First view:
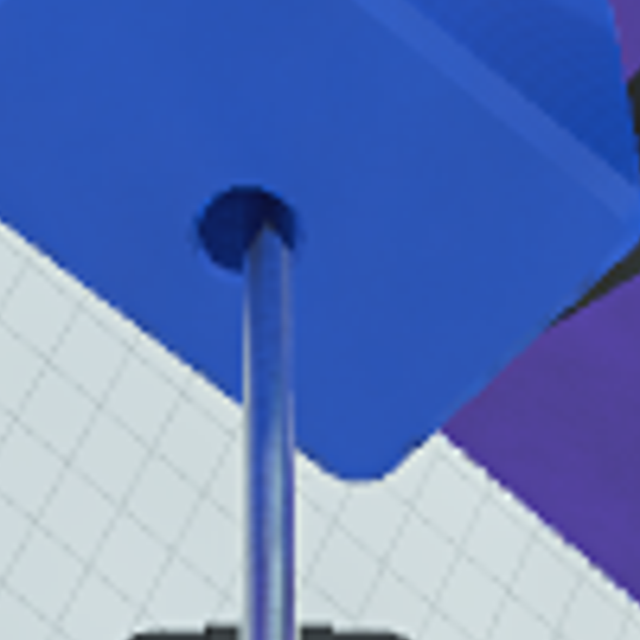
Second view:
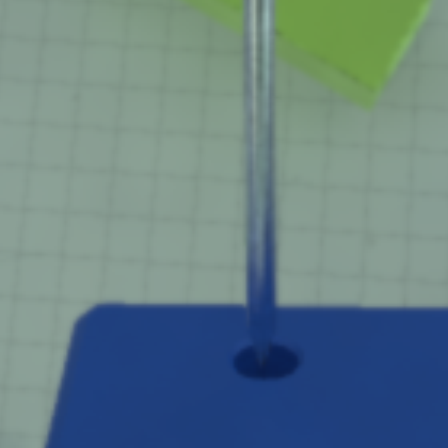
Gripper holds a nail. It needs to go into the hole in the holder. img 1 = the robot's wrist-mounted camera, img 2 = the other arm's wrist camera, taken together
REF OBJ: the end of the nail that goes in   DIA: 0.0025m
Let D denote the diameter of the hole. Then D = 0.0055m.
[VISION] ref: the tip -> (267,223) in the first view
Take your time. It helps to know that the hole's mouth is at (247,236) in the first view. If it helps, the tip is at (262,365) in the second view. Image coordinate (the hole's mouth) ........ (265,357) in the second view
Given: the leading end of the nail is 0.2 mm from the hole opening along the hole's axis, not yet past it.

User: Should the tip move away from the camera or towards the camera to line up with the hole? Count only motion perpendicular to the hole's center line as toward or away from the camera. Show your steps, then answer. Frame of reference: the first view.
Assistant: The first view: tip at (267,223), hole at (247,236)
The second view: tip at (262,365), hole at (265,357)
Let g be the gap along the axis, d the offset away from the first view's camera, and s the offset to the right in the first view
s ≈ 1.1 mm
In the first view it looks -0.7 mm out along the axis: 0.52 g + 0.85 d = -0.7
In the second view it looks -0.6 mm out along the axis: 0.83 g + 0.43 d - 0.35 s = -0.6
Solving: g = 0.2 mm, d = -1.0 mm
=> away

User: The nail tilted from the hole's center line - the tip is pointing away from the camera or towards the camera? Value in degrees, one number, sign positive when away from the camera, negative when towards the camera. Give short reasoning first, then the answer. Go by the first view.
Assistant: Tip at (267,223)
30 mm back along its center line: (268,556)
If it were straight, that would be at (266,555)
The difference has a component of 1.3 px away from the camera
At about 17.6 px/mm, that's 1.3 / 17.6 = 0.1 mm
Its tail end leans asin(0.1 / 30) = 0° that way
=> 0

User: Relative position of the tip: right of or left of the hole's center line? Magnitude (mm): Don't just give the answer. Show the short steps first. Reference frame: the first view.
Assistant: Tip at (267,223), hole at (247,236)
Gap along the axis ≈ 0.2 mm
Pushed straight in, it lands at (267,222)
Its miss has a component of 20.0 px right
Scale that way ≈ 17.96 px/mm
Offset = 20.0 / 17.96 = 1.1 mm
=> 1.1 mm right
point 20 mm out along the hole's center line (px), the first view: (245,446)
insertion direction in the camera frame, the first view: [0.00, -0.33, 0.94]
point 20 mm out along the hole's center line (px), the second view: (264,143)
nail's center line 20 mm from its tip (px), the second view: (260,149)
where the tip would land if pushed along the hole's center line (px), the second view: (262,366)
